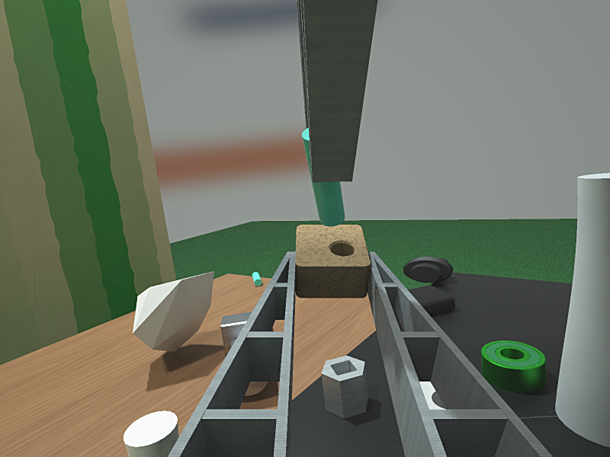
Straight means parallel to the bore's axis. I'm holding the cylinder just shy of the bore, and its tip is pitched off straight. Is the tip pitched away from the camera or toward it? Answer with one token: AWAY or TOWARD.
AWAY
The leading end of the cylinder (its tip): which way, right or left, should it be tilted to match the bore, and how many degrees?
Left, 9°
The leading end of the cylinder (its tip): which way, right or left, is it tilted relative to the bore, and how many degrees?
Right, 9°
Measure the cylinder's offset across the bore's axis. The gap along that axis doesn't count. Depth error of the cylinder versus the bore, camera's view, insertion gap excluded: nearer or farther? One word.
nearer
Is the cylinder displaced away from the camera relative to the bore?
No
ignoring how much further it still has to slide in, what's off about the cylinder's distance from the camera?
it's too close
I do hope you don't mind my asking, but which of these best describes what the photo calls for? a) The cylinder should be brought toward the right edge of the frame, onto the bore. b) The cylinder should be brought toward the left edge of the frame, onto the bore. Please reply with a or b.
a
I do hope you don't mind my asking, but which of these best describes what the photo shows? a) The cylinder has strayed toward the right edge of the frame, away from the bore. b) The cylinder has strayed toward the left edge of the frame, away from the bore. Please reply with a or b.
b
